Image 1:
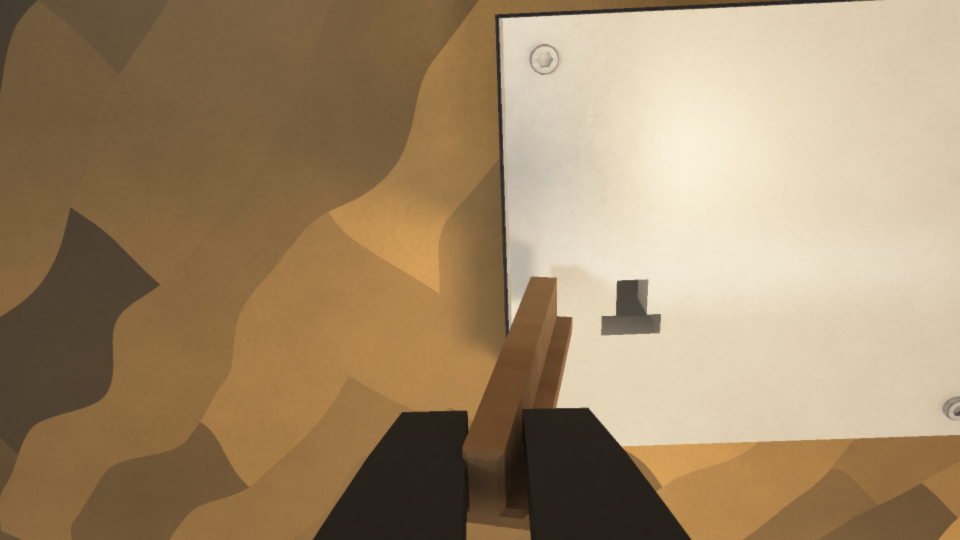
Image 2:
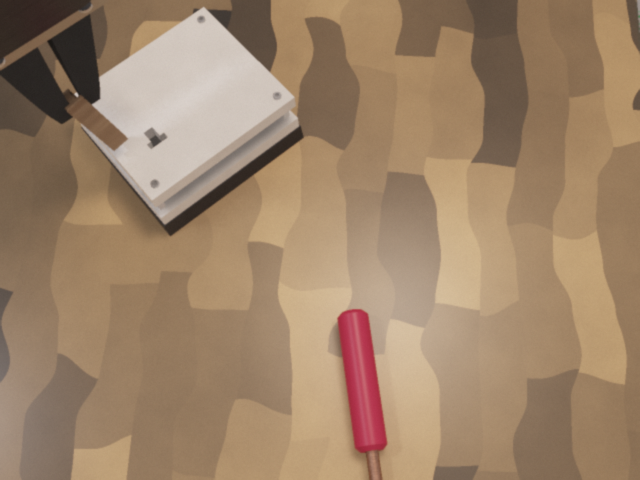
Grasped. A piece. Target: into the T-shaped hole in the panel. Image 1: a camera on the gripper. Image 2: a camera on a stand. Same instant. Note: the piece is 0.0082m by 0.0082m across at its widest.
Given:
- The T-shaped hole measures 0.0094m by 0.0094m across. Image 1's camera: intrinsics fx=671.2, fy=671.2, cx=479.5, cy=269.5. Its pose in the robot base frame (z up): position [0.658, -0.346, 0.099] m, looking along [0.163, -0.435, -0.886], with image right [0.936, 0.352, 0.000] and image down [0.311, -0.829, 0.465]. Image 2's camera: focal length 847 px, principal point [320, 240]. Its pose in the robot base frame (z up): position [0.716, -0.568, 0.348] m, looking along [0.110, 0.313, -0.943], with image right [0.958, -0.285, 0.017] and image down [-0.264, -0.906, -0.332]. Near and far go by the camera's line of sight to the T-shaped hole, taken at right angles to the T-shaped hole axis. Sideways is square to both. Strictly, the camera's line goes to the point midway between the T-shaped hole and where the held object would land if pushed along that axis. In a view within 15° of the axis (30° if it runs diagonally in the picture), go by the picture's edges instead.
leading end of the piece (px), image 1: [544, 301]
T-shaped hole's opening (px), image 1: [631, 307]
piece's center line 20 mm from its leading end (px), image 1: [522, 370]
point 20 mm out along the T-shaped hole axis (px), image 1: [663, 370]
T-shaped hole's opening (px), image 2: [153, 136]
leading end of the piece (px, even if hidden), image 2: [116, 139]
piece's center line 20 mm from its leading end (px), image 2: [95, 120]
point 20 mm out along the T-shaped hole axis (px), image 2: [142, 111]
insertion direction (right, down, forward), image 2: [0.06, 0.42, 0.91]
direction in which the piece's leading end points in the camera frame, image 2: [0.22, 0.28, 0.94]
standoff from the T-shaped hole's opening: 7.3 mm
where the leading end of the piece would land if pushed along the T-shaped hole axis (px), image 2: [121, 148]
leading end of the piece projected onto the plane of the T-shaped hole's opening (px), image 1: [540, 283]
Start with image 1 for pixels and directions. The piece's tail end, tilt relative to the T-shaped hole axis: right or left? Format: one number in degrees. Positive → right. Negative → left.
-11.7
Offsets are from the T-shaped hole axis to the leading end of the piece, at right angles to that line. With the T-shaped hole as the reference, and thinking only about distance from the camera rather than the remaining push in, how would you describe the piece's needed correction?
Further from the camera
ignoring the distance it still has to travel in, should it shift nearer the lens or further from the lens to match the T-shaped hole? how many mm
further from the lens, 9.1 mm
